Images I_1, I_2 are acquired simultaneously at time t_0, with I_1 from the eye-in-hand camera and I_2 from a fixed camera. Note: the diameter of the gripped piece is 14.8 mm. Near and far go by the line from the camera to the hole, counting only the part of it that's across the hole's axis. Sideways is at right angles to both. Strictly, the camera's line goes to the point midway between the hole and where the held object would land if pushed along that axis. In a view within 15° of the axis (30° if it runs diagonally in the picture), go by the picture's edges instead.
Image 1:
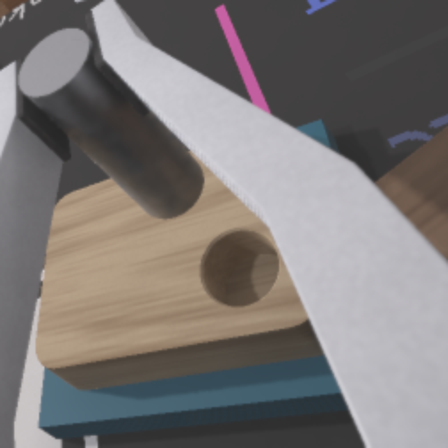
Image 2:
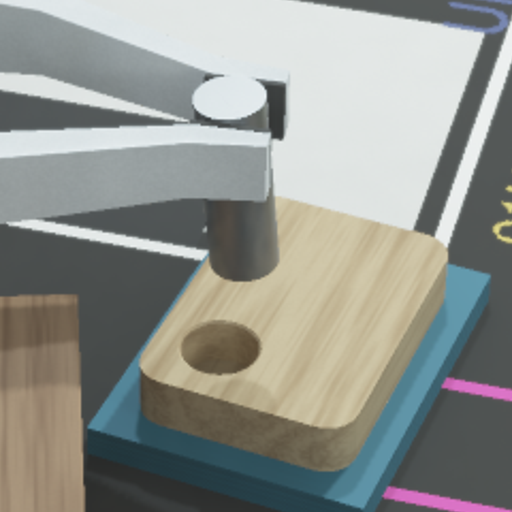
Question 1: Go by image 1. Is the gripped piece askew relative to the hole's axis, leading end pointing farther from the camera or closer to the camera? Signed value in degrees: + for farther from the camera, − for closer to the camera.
+5

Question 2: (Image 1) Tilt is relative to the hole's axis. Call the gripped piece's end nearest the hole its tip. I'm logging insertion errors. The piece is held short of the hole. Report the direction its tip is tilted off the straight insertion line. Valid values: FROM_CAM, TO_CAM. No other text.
FROM_CAM

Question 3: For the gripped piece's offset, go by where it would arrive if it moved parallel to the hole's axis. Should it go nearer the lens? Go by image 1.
Yes
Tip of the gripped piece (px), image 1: [170, 185]
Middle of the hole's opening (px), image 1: [238, 265]
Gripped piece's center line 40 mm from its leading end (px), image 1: [59, 68]
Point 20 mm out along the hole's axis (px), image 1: [190, 216]
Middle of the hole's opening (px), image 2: [219, 347]
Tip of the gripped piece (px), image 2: [244, 259]
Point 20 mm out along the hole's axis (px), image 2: [220, 275]
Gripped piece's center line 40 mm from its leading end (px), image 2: [230, 106]
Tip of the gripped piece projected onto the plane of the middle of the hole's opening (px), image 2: [242, 348]
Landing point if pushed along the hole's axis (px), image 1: [229, 247]
